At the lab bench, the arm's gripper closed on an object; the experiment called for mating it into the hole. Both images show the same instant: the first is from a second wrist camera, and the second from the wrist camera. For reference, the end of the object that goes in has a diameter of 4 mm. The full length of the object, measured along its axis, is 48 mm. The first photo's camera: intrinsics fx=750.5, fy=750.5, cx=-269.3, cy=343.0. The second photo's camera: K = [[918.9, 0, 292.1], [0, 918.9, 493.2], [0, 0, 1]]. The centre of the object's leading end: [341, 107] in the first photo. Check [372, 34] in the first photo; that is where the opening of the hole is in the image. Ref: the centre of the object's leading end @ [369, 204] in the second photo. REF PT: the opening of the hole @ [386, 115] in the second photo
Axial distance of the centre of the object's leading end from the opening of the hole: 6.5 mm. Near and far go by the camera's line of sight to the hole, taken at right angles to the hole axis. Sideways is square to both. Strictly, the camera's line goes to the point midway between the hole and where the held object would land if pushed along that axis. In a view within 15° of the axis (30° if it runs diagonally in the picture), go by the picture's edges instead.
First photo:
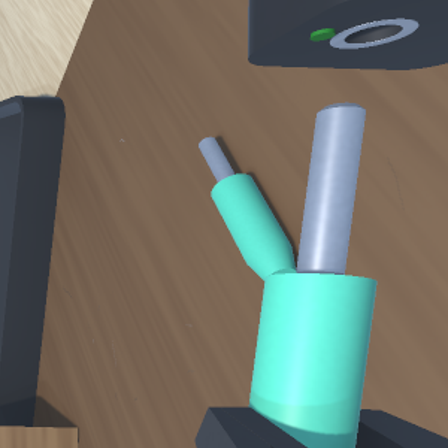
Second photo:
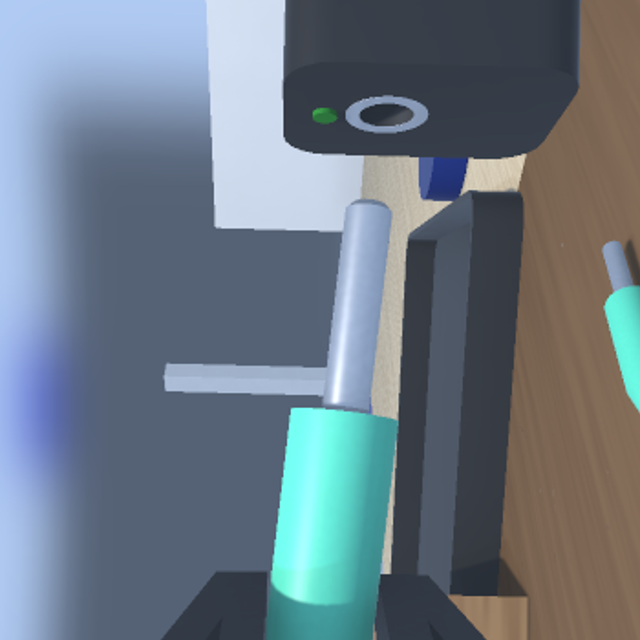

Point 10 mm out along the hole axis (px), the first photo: [372, 133]
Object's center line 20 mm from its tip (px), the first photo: [316, 298]
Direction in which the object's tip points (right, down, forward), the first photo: [0.12, -0.99, -0.02]
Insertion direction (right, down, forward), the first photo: [0.03, -1.00, 0.02]
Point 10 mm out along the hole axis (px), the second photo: [383, 236]
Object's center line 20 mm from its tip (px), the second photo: [342, 438]
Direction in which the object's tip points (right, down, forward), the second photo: [0.12, -0.99, -0.02]
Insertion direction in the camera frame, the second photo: [0.03, -1.00, 0.02]
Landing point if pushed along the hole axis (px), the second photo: [371, 127]
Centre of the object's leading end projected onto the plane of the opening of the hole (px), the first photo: [342, 44]
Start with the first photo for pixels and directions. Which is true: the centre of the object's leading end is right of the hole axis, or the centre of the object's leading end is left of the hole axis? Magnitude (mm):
2.4 mm left
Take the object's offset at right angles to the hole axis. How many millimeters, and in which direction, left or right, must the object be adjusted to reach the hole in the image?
2.4 mm, right
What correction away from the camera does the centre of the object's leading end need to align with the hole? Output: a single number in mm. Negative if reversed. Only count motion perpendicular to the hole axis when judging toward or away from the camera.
-1.3
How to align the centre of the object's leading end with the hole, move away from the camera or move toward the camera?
Toward
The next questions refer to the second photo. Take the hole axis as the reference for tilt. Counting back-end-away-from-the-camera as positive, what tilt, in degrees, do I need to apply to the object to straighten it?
-2 degrees
